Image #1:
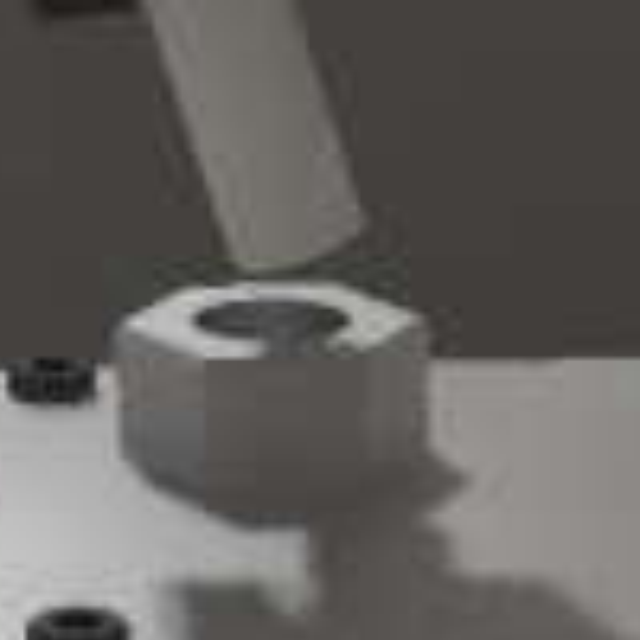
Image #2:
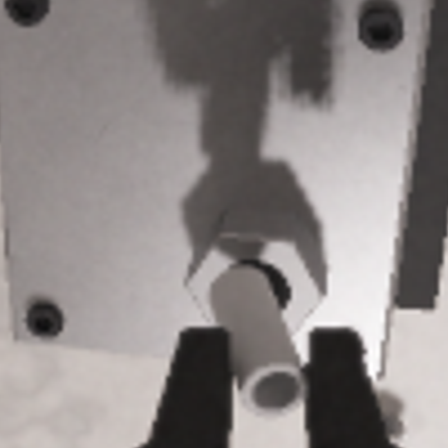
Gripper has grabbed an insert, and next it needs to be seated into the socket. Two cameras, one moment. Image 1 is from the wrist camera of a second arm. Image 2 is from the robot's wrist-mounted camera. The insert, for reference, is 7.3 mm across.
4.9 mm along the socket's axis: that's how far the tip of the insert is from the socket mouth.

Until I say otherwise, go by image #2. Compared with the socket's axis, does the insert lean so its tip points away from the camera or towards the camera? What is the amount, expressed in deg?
4° away

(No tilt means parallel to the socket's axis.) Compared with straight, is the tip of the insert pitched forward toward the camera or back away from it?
The tip is pitched back away from the camera.

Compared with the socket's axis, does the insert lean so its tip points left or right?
left

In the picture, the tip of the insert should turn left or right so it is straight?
right

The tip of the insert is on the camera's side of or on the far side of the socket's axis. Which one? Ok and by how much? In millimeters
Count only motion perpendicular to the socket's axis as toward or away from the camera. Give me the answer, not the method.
2.5 mm to the camera's side

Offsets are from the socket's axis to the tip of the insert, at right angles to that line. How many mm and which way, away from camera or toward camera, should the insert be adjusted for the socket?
2.5 mm away from the camera.
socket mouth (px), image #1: (271, 320)
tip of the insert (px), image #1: (298, 242)
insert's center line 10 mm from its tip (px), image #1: (238, 61)
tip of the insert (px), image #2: (239, 293)
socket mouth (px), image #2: (254, 291)
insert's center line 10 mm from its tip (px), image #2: (257, 341)
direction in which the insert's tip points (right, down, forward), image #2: [-0.22, -0.50, 0.84]
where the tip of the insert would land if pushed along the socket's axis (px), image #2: (243, 271)
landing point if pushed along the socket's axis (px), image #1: (300, 333)
